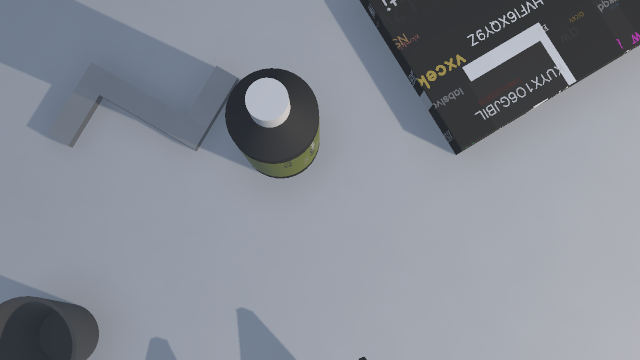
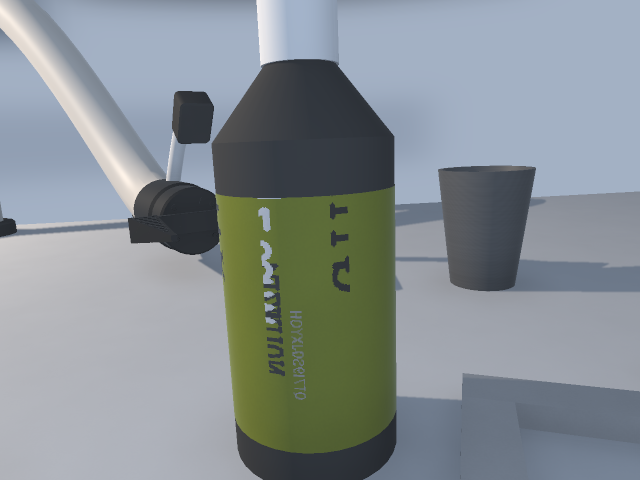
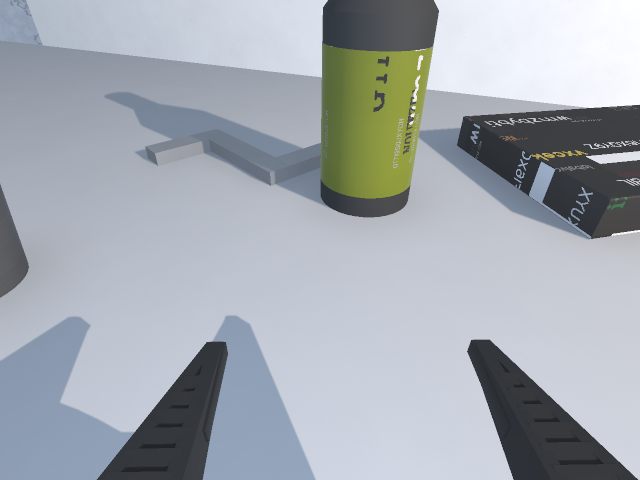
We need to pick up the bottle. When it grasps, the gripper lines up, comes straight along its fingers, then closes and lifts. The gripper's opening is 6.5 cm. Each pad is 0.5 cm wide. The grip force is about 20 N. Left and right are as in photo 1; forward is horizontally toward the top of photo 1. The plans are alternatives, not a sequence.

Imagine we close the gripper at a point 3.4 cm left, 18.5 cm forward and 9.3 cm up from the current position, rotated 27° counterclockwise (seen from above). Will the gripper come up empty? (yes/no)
no

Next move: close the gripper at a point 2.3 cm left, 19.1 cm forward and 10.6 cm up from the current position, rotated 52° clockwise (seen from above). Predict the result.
It's held firmly, and lifts cleanly.

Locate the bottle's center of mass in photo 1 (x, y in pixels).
(276, 126)
